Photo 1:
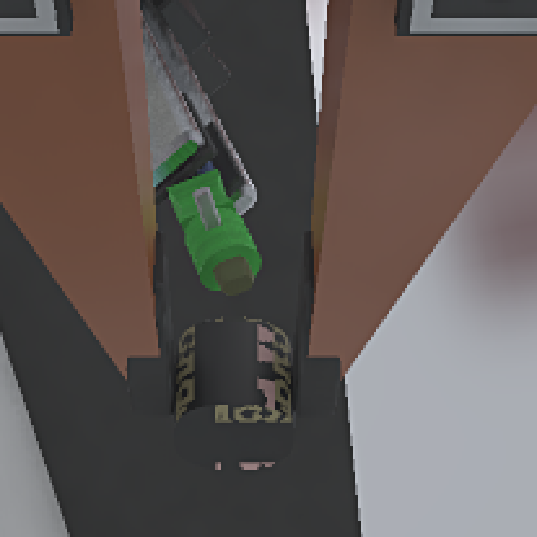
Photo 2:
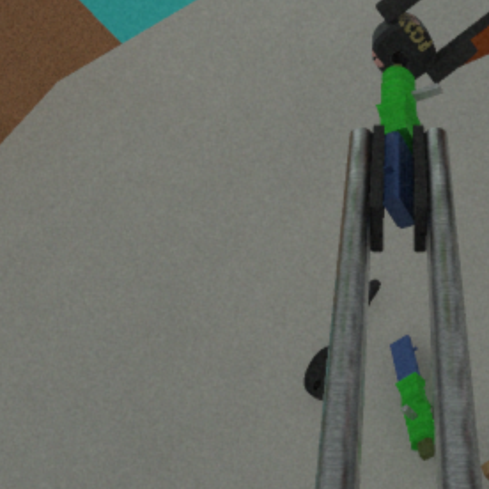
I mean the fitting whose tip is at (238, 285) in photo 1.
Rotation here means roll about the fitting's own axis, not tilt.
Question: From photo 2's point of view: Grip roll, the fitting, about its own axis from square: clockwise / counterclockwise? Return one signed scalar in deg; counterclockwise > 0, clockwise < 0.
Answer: 23

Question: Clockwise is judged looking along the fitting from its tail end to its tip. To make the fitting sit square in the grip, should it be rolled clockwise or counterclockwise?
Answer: clockwise
